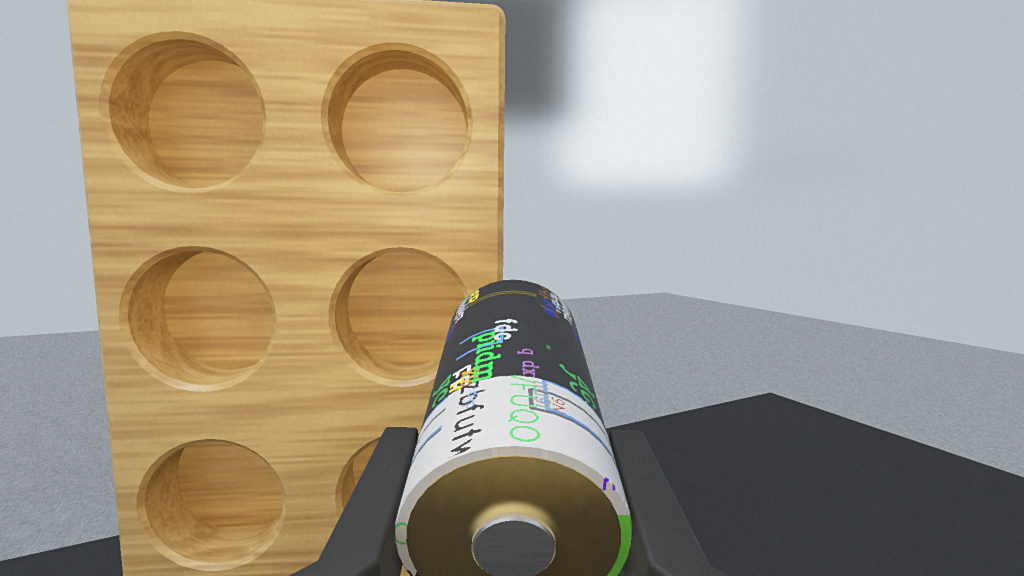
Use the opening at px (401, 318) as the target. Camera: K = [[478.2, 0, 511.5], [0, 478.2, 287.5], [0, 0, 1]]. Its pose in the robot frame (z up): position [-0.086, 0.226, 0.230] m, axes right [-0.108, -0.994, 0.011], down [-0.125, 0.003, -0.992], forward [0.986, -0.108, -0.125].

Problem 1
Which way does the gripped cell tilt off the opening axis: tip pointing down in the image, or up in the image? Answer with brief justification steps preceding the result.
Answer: Tip at (512, 339)
50 mm back along its center line: (513, 483)
If it were straight, that would be at (548, 414)
The difference has a component of 72.9 px down in the image
At about 6.05 px/mm, that's 72.9 / 6.05 = 12.0 mm
Its back end leans asin(12.0 / 50) = 14° that way, so its tip points up in the image
=> up
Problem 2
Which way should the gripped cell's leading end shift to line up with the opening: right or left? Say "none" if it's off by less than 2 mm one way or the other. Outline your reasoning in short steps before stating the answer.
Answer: Tip at (512, 339), opening at (401, 318)
Gap along the axis ≈ 5.7 mm
Pushed straight in, it lands at (510, 334)
Its miss has a component of 108.4 px right
Scale that way ≈ 3.8 px/mm
Offset = 108.4 / 3.8 = 28.5 mm
=> left
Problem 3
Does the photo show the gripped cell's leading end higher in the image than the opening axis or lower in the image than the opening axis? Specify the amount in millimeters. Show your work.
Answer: Tip at (512, 339), opening at (401, 318)
Gap along the axis ≈ 5.7 mm
Pushed straight in, it lands at (510, 334)
Its miss has a component of 18.4 px down in the image
Scale that way ≈ 3.71 px/mm
Offset = 18.4 / 3.71 = 5.0 mm
=> 5.0 mm lower
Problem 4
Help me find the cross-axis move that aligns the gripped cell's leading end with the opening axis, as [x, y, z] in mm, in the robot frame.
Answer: [0.0, 28.6, 4.6]
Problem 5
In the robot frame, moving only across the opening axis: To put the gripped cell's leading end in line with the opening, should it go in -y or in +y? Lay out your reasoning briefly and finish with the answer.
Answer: Move right ≈ -28.6 mm, along [0.00, -1.00, 0.01]
Move down in the image ≈ -5.0 mm, along [0.00, -0.01, -1.00]
y: -28.6 × -1.0 + -5.0 × -0.01 = 28.6 mm
=> +y
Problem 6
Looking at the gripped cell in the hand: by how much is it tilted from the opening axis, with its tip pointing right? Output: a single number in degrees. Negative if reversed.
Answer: +6
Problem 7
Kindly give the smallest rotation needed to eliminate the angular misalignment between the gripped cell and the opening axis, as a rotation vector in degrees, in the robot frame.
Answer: [0, 14, 6]
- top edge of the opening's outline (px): (399, 252)
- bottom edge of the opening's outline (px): (403, 382)
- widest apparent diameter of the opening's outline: 134 px
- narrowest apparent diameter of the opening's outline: 129 px
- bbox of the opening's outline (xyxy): [333, 252, 467, 381]
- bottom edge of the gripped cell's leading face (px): (512, 393)
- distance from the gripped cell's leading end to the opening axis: 29.0 mm
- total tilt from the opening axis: 15°
